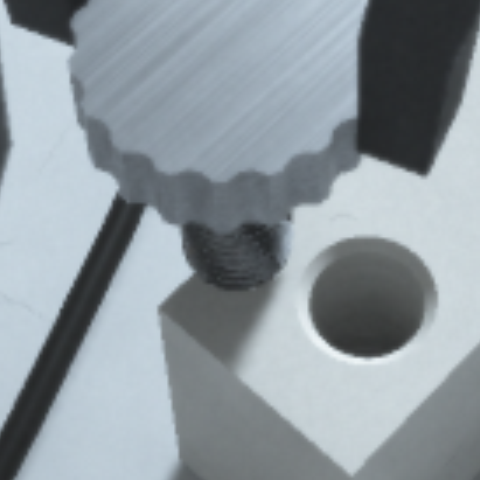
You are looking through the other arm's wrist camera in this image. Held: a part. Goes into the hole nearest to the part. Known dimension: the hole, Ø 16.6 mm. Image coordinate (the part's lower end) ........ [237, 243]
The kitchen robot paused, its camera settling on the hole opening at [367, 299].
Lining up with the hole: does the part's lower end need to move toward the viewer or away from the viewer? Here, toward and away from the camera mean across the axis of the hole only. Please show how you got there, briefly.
Tip at [237, 243], hole at [367, 299]
Gap along the axis ≈ 1.4 mm
Pushed straight in, it lands at [238, 248]
Its miss has a component of 55.3 px away from the viewer
Scale that way ≈ 6.36 px/mm
Offset = 55.3 / 6.36 = 8.7 mm
=> Toward
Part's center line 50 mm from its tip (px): [225, 58]
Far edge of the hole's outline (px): [364, 246]
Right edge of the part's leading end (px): [288, 241]
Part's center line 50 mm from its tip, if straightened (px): [223, 54]
